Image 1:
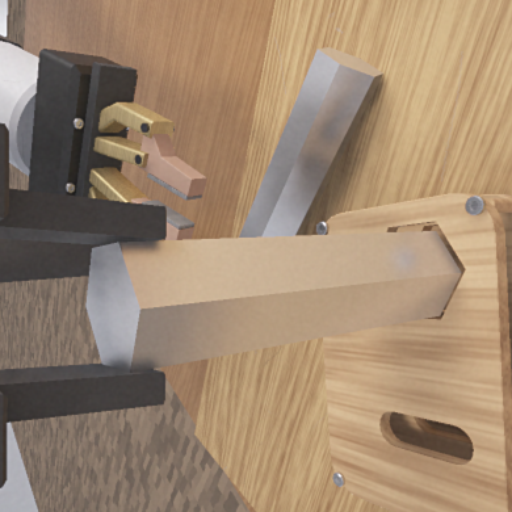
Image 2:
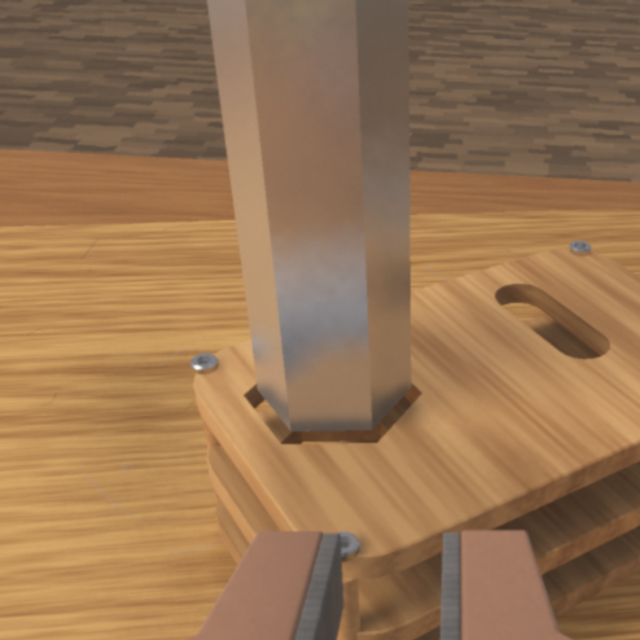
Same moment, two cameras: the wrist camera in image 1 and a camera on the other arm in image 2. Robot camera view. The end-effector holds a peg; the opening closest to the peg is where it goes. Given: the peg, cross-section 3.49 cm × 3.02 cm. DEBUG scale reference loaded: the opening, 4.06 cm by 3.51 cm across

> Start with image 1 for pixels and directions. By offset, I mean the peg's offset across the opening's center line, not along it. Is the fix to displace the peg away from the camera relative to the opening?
Yes

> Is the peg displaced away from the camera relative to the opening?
No

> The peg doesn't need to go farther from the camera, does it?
Yes, it does.

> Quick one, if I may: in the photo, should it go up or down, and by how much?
Up, 1 mm
